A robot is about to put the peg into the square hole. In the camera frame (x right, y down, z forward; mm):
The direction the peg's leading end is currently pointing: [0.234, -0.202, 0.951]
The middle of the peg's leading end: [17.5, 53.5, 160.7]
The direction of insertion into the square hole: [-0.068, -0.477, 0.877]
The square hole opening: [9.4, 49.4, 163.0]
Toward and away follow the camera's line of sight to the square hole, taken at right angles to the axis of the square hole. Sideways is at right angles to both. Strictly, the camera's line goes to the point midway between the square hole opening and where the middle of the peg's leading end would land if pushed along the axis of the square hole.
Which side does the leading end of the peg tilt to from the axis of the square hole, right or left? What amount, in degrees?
14.2 degrees right

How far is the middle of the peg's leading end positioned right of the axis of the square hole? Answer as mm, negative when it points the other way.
+7.3

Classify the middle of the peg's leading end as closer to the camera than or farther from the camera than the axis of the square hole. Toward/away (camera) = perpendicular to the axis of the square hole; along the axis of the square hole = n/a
farther

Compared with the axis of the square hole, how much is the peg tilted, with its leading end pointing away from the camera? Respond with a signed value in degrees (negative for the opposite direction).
+19.5
